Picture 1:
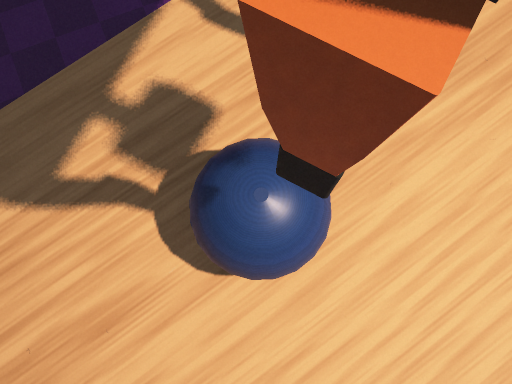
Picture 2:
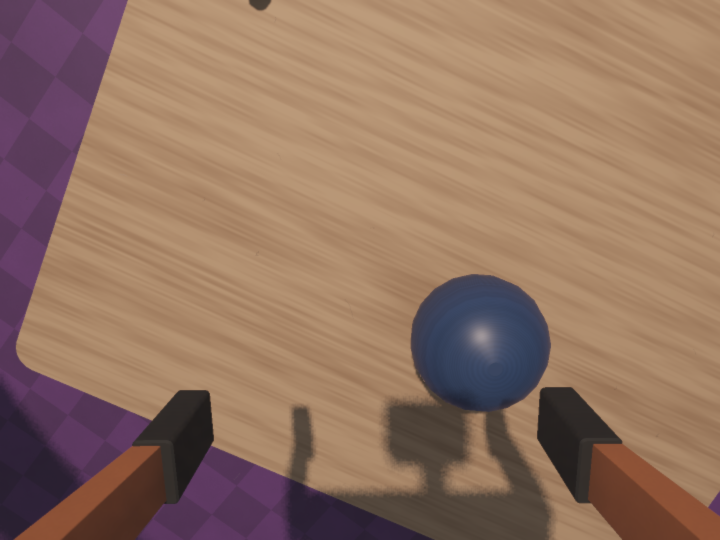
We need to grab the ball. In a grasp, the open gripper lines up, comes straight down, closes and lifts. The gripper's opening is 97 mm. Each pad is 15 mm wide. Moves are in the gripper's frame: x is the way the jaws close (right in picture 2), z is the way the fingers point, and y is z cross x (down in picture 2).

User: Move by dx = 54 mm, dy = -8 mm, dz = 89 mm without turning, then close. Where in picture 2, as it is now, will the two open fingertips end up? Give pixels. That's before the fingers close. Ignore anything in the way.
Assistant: (383, 304) and (587, 302)

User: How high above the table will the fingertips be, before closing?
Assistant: 46 mm

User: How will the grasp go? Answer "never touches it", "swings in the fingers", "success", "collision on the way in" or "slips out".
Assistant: slips out

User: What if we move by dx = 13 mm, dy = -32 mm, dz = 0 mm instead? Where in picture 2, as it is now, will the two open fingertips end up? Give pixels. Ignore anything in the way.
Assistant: (246, 314) and (589, 310)

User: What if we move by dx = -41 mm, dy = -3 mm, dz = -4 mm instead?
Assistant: (66, 414) and (398, 412)

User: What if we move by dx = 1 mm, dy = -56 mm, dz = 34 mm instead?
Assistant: (233, 219) and (515, 214)

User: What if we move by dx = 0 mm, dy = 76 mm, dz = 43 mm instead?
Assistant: (260, 529) and (491, 529)

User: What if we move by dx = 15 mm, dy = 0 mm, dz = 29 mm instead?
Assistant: (279, 374) and (550, 372)

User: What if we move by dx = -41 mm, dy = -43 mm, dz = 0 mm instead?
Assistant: (57, 278) and (398, 273)

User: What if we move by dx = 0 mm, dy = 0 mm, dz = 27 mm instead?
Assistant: (237, 377) and (511, 375)
